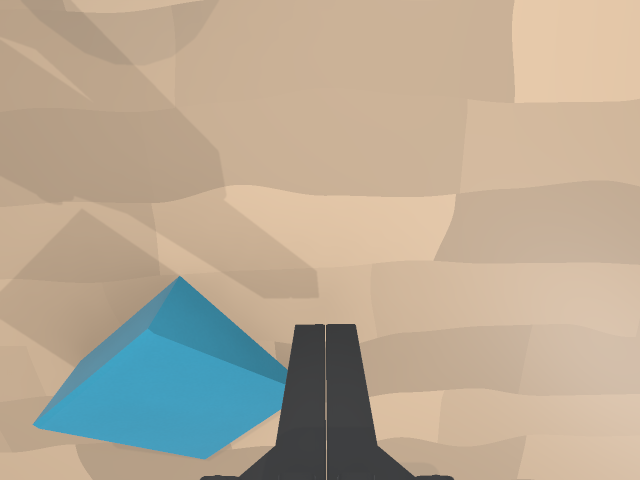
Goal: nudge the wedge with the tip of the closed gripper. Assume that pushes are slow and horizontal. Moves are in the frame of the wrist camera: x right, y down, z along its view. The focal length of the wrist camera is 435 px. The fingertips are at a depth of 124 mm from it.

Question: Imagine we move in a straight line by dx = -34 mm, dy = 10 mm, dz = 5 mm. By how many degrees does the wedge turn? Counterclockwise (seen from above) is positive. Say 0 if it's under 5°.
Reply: 0
